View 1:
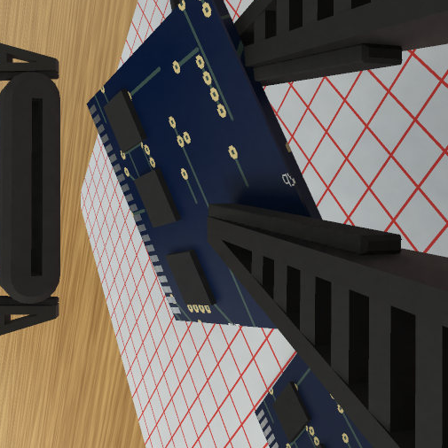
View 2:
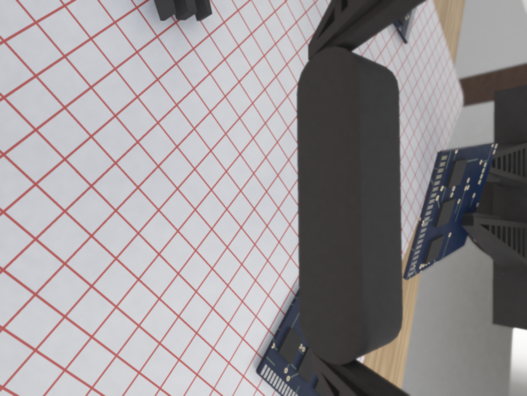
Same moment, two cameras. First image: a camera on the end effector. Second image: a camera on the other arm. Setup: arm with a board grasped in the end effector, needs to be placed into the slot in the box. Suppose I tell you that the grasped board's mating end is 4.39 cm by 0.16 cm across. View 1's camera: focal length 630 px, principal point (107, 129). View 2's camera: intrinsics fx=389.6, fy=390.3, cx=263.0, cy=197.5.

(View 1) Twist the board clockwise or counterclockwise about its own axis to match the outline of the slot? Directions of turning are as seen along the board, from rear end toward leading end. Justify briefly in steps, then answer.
Across its leading end, its midline runs from (90, 104) to (178, 316)
Matched to the slot, that would run from (126, 99) to (140, 327)
So it's rolled about 20° counterclockwise
=> Clockwise

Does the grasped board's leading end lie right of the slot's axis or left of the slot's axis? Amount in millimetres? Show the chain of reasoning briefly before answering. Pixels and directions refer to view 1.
Leading end at (133, 208), slot at (37, 185)
Gap along the axis ≈ 45.3 mm
Pushed straight in, it lands at (75, 204)
Its miss has a component of 38.1 px right
Scale that way ≈ 3.83 px/mm
Offset = 38.1 / 3.83 = 9.9 mm
=> Right, 9.9 mm

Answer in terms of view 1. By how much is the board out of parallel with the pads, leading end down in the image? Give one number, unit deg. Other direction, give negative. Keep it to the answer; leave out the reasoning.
+13

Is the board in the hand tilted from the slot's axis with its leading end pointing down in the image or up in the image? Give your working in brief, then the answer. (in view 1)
Leading end at (133, 208)
50 mm back along its center line: (276, 151)
If it were straight, that would be at (279, 217)
The difference has a component of 65.3 px up in the image
At about 8.72 px/mm, that's 65.3 / 8.72 = 7.5 mm
Its rear end leans asin(7.5 / 50) = 9° that way, so its leading end points down in the image
=> Down

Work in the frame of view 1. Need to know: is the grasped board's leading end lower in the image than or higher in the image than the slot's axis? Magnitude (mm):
Lower, 4.8 mm

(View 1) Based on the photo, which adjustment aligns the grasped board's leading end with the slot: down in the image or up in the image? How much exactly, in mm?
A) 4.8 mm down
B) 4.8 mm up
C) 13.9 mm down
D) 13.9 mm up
B

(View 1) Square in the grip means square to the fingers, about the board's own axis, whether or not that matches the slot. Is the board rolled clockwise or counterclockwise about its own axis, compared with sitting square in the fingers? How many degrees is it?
Counterclockwise, 20°
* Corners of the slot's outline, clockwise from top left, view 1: (31, 97), (42, 98), (42, 275), (31, 276)
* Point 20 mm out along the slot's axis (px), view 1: (53, 184)
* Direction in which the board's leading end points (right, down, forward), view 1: [-0.29, 0.25, 0.92]
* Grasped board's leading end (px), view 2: (421, 219)
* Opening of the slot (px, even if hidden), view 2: (369, 204)
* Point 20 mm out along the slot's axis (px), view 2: (413, 203)
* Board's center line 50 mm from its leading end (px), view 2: (477, 196)
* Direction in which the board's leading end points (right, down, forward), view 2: [-0.72, 0.14, -0.68]
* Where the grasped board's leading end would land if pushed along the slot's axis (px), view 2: (333, 225)

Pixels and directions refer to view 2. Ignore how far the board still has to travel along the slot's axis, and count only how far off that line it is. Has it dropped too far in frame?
Yes

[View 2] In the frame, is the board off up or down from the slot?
down
